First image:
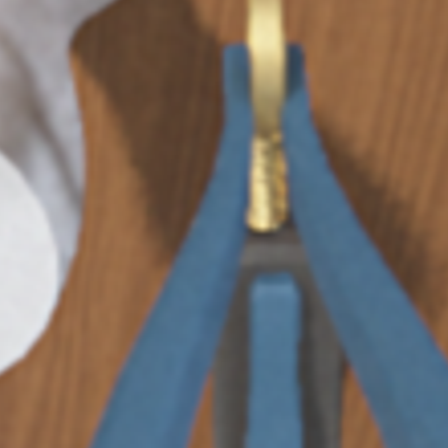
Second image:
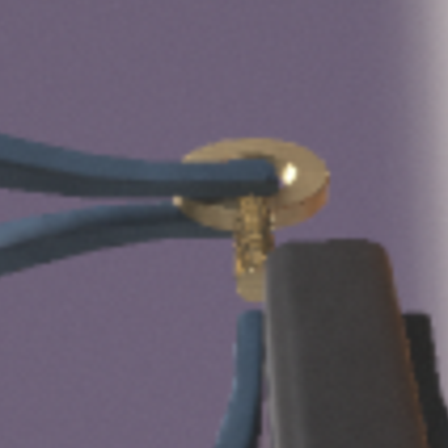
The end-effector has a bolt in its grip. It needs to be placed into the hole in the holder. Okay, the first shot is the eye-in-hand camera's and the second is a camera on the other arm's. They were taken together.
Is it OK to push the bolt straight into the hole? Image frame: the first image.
Not yet. Move the bolt 9.2 mm farther from the camera. Then slide it straight in.
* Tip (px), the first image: (263, 215)
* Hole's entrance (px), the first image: (263, 216)
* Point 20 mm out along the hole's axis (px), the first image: (264, 112)
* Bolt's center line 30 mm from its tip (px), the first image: (264, 45)
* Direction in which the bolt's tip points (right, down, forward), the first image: [0.05, 0.83, 0.56]
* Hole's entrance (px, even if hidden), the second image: (325, 315)
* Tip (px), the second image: (256, 286)
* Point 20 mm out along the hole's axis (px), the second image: (316, 239)
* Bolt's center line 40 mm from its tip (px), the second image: (249, 154)
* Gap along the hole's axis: 8.2 mm
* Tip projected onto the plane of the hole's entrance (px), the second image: (258, 318)
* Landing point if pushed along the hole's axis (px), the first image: (263, 257)
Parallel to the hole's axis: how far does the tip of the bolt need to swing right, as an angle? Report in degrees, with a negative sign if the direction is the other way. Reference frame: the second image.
0
